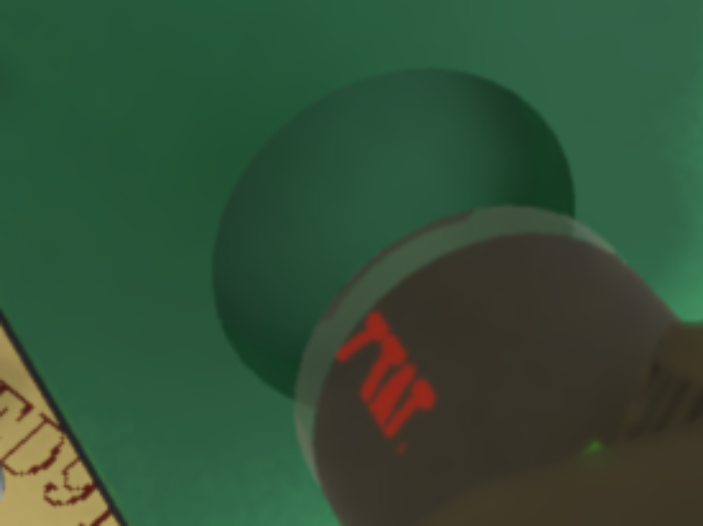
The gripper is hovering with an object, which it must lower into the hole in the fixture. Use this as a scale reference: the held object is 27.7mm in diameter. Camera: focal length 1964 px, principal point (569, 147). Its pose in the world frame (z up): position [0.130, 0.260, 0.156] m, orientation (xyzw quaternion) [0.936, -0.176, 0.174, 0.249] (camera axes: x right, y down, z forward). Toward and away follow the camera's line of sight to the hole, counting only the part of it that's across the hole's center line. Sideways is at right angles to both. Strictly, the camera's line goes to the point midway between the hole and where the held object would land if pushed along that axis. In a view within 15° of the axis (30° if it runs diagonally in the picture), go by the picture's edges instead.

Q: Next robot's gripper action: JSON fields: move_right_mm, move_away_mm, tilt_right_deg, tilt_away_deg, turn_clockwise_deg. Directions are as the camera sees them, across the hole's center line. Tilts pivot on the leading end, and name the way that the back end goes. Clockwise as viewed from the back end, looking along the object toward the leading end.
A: {"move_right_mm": 1.4, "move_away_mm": 0.5, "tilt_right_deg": 0, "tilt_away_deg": 0, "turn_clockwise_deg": 0}
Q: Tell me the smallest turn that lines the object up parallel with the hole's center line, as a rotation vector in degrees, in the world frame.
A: [0, 0, 0]
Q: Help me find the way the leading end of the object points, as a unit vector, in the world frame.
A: [0.00, 0.01, -1.00]
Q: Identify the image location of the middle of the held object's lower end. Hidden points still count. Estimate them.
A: (464, 360)
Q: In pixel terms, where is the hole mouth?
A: (400, 246)
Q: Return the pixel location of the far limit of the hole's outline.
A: (491, 366)
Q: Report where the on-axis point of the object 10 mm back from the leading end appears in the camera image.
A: (516, 430)
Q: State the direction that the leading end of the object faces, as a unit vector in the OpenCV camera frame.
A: [-0.41, -0.41, 0.81]
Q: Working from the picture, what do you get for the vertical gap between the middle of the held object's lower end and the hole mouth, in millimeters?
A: 17.8
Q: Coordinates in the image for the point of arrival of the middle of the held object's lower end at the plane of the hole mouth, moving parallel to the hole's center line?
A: (384, 253)
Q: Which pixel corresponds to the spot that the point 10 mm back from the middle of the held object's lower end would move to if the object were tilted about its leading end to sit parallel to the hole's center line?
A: (516, 429)
